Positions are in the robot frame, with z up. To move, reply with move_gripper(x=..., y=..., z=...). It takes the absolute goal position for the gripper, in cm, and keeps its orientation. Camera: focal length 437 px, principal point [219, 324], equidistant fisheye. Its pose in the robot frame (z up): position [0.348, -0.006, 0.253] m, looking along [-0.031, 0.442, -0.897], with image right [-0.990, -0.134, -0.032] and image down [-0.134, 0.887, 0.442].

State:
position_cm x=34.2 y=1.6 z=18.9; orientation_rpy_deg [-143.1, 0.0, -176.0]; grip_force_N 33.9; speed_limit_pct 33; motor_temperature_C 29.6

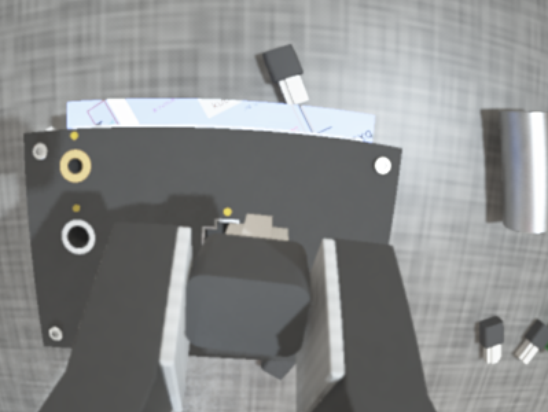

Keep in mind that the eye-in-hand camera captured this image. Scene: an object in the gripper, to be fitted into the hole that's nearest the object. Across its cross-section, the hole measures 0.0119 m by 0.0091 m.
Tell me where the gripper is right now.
x=34.2 y=1.6 z=18.9
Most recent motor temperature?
29.6 C
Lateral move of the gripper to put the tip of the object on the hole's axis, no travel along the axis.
move_gripper(x=34.8, y=2.5, z=18.9)
